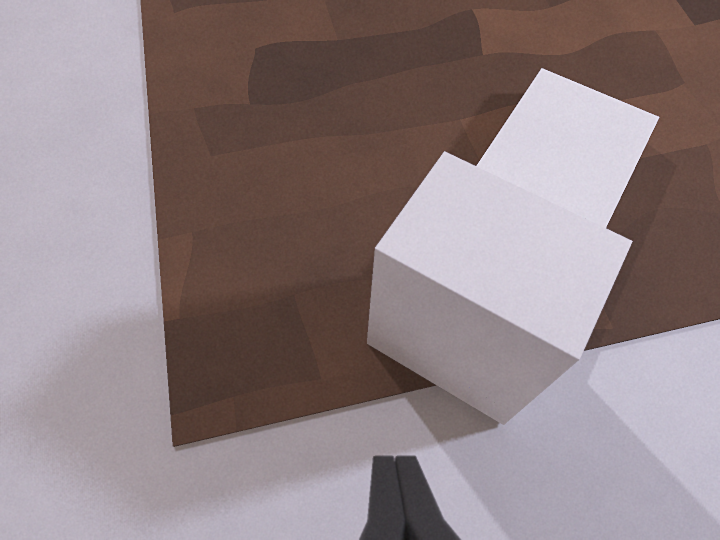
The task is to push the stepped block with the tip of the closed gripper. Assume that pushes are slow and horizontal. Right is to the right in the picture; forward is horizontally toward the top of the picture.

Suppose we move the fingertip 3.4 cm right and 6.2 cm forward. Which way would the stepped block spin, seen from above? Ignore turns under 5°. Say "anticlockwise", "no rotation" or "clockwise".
no rotation

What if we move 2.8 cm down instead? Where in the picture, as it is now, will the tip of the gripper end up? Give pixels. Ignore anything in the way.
[386, 503]

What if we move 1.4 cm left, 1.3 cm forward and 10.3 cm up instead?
[286, 59]
